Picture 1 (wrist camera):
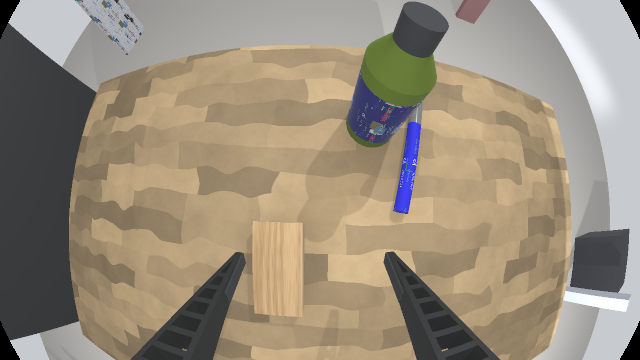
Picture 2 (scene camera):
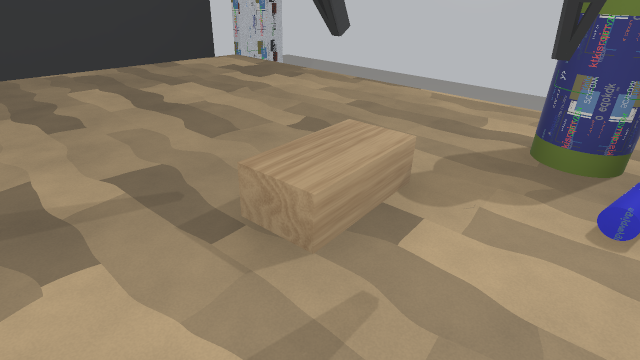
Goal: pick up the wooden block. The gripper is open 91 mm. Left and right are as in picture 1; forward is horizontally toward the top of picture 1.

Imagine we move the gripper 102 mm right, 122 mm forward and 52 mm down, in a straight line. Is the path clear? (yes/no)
no
